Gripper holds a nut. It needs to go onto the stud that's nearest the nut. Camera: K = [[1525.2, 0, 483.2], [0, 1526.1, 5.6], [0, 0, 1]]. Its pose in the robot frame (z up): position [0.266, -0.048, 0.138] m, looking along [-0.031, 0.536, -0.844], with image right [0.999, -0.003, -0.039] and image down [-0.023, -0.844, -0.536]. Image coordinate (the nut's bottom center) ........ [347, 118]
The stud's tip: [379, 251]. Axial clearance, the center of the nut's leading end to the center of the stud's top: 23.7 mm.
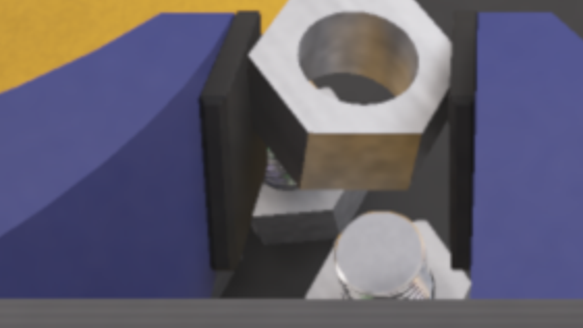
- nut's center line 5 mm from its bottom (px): [355, 73]
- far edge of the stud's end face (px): [369, 211]
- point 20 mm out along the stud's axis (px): [352, 142]
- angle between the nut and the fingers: 63°
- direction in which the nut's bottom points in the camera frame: [-0.18, 0.66, 0.73]
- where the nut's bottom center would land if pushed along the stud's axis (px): [379, 251]

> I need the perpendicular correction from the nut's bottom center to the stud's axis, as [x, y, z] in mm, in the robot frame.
[0.0, 0.0, 0.0]

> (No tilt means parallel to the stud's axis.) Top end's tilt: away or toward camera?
away

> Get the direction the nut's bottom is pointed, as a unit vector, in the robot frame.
[-0.22, -0.17, -0.96]

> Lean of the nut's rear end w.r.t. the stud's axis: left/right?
right

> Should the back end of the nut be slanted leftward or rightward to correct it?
It should be slanted leftward.

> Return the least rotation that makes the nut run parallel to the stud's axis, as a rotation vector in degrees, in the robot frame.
[10, -13, 0]
